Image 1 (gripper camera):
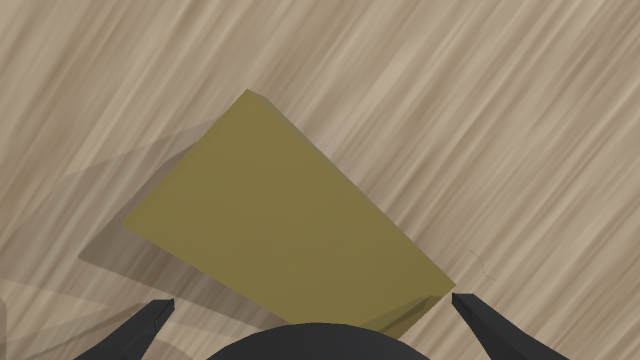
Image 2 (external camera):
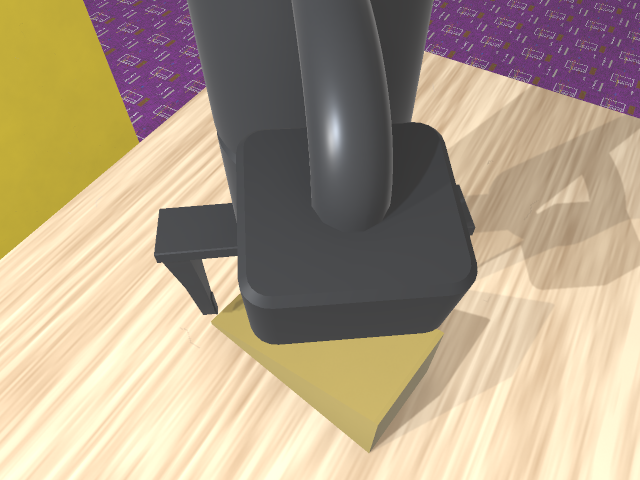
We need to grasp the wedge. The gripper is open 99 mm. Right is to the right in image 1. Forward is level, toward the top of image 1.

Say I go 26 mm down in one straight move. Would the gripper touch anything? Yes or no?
Yes
